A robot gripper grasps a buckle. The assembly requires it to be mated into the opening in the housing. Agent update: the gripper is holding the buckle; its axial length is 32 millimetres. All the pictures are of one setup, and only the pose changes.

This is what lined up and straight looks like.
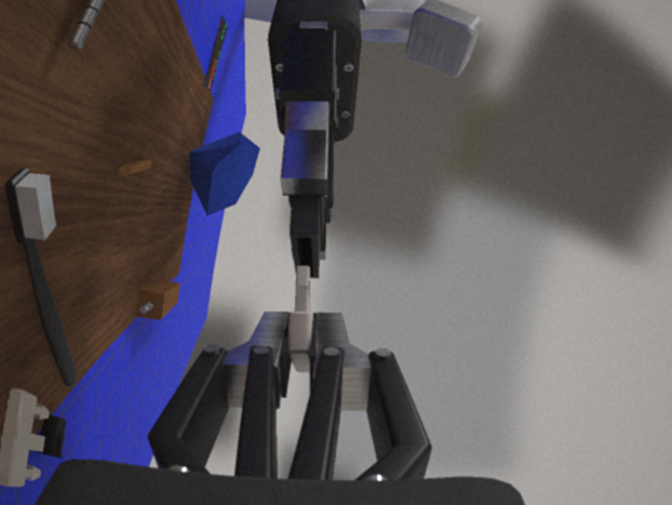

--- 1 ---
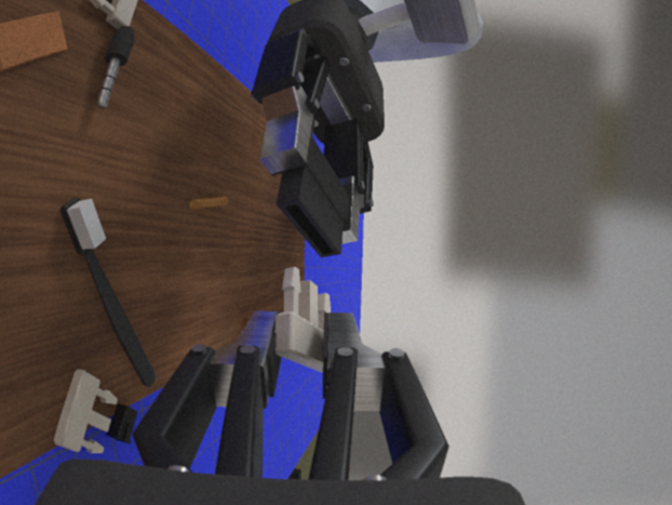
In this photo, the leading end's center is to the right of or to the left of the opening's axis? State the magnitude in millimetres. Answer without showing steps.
Right, 1.4 mm
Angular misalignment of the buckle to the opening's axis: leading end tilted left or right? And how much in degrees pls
Left, 5.3 degrees
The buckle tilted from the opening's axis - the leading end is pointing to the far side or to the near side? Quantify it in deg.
Near side, 5.2 degrees
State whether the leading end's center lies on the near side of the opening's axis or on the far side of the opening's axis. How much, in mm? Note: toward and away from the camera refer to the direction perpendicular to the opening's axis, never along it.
Far side, 2.3 mm
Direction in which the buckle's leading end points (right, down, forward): [-0.02, -0.95, 0.31]

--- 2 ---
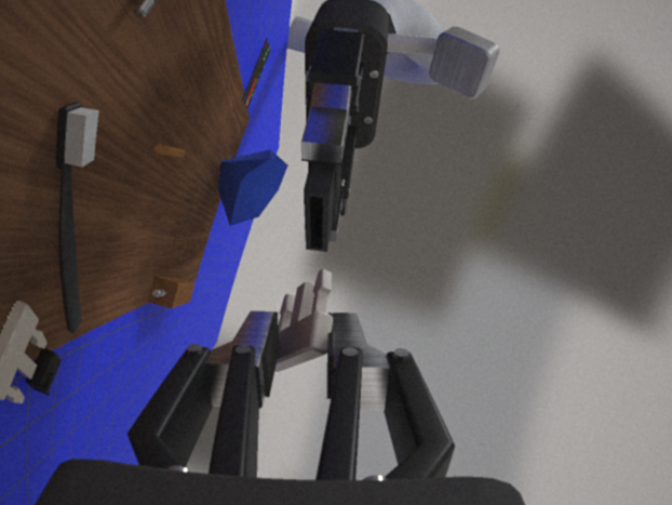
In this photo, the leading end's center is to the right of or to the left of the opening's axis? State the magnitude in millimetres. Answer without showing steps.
Right, 0.5 mm
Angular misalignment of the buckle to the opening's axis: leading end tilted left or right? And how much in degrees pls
Right, 0.2 degrees
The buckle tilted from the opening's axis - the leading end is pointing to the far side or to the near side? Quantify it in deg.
Near side, 1.0 degrees
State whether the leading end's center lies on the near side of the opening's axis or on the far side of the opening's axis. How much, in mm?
Far side, 2.3 mm
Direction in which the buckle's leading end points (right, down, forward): [0.13, -0.91, 0.40]

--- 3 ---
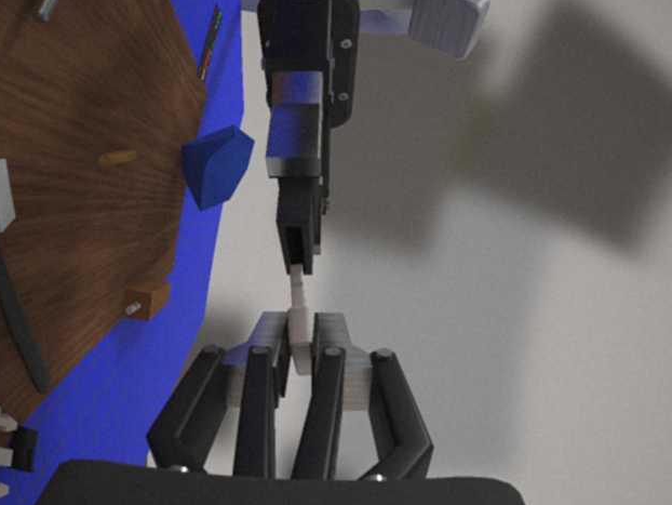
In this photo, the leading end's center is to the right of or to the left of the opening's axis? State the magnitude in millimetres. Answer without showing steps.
Right, 1.3 mm
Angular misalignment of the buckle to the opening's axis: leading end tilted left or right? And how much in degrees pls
Left, 5.6 degrees
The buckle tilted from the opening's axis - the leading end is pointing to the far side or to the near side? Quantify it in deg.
Far side, 6.3 degrees
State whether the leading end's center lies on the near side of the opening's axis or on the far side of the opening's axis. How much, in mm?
Far side, 21.3 mm
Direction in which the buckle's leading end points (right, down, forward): [-0.09, -0.92, 0.38]

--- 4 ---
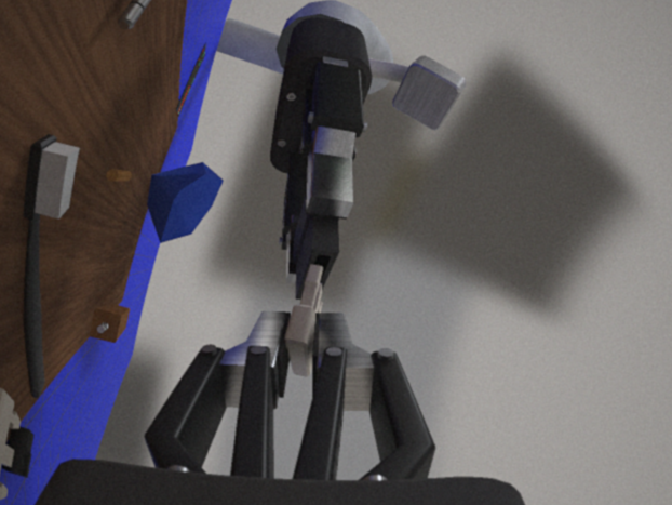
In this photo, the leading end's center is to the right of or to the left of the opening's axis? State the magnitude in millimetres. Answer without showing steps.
Right, 0.7 mm
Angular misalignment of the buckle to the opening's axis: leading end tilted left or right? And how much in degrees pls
Right, 12.3 degrees
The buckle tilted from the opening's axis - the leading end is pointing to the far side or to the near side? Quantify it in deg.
Near side, 0.6 degrees
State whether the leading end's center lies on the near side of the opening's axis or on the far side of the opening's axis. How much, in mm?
Near side, 4.7 mm
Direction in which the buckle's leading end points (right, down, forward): [0.20, -0.89, 0.40]

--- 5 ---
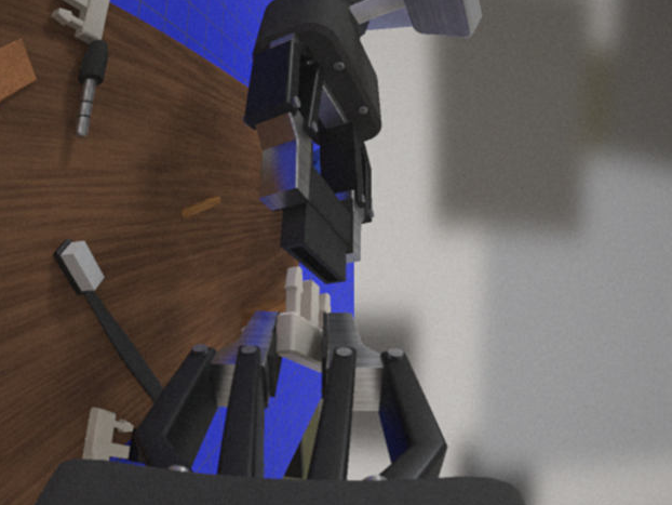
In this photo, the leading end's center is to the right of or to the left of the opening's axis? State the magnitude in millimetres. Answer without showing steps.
Left, 2.0 mm
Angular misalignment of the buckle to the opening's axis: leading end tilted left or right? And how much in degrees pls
0.0 degrees
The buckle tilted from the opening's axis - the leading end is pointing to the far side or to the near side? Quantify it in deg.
0.0 degrees
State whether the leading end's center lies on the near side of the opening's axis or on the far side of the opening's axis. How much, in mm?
Near side, 3.8 mm
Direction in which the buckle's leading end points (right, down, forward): [0.01, -0.96, 0.29]
